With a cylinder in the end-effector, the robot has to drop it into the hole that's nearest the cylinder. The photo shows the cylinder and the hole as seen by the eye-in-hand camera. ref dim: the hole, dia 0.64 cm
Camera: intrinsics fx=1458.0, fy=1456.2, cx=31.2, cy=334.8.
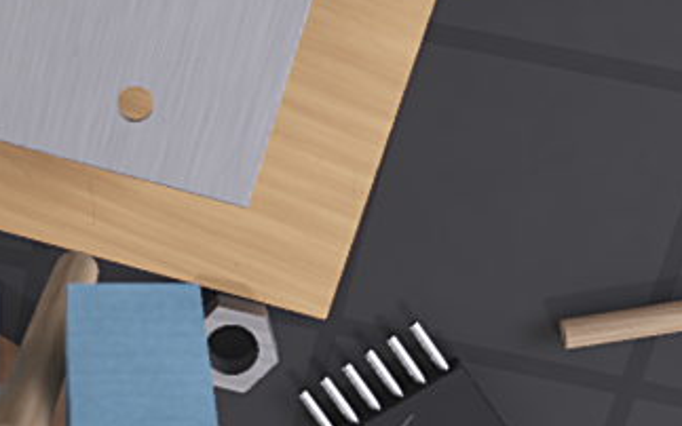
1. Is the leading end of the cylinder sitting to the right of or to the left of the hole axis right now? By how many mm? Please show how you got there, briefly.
Tip at (76, 271), hole at (135, 104)
Gap along the axis ≈ 69.2 mm
Pushed straight in, it lands at (116, 152)
Its miss has a component of 17.1 px to the left
Scale that way ≈ 5.75 px/mm
Offset = 17.1 / 5.75 = 3.0 mm
So: 3.0 mm left
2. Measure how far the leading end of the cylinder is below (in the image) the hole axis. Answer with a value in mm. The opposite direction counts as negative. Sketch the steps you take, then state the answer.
Tip at (76, 271), hole at (135, 104)
Gap along the axis ≈ 69.2 mm
Pushed straight in, it lands at (116, 152)
Its miss has a component of 48.6 px toward the bottom of the picture
Scale that way ≈ 5.68 px/mm
Offset = 48.6 / 5.68 = 8.6 mm
So: 8.6
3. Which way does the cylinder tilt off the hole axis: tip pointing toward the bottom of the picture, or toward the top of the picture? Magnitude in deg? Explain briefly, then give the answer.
Tip at (76, 271)
50 mm back along its center line: (26, 404)
If it were straight, that would be at (24, 423)
The difference has a component of 18.9 px toward the top of the picture
At about 9.32 px/mm, that's 18.9 / 9.32 = 2.0 mm
Its back end leans asin(2.0 / 50) = 2° that way, so its tip points toward the bottom of the picture
So: 2° down
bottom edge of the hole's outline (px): (134, 122)
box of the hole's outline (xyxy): [116, 86, 153, 122]
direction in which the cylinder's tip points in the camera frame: [0.13, -0.30, 0.94]
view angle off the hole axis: 12°
